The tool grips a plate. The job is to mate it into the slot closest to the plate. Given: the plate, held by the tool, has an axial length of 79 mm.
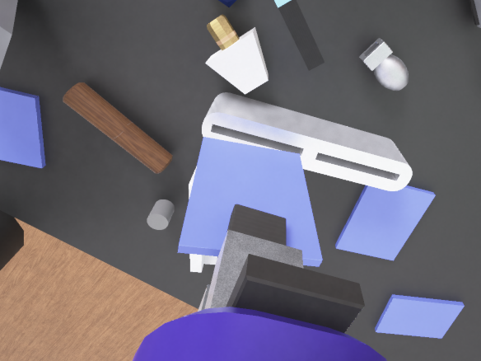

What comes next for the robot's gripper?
Swing the plate's tail end 4.8° left and 4.8° towards the camera, pivoting on its leading end. Roll it 2.2° clockwise, as seen from its tail end. Shift the plate 3 mm right. Then slide it straight in.
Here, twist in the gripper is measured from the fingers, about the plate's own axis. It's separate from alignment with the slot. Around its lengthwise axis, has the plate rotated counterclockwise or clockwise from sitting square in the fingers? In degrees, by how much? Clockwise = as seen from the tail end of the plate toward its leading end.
counterclockwise, 5.7°
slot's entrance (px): [258, 140]
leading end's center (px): [252, 148]
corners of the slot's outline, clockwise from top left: [212, 123], [303, 148], [301, 155], [210, 131]
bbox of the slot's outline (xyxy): [210, 123, 303, 155]
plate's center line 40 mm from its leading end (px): [252, 192]
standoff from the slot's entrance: 11 mm
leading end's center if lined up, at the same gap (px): [257, 148]
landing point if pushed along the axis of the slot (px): [253, 140]
